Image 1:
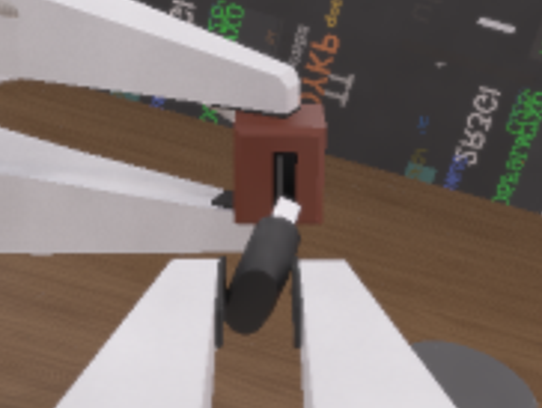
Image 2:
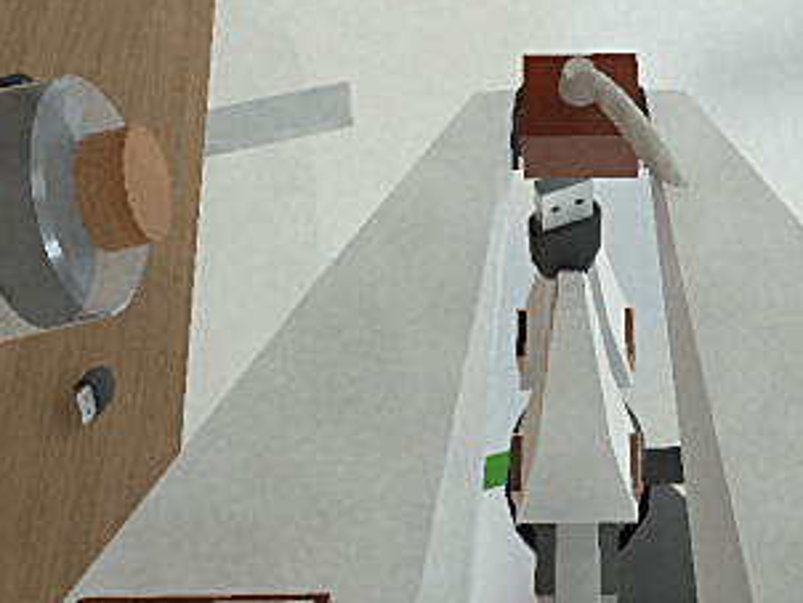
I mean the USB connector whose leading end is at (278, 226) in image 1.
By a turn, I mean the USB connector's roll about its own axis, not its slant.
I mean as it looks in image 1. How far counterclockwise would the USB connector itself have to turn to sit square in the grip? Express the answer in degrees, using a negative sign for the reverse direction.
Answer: 21
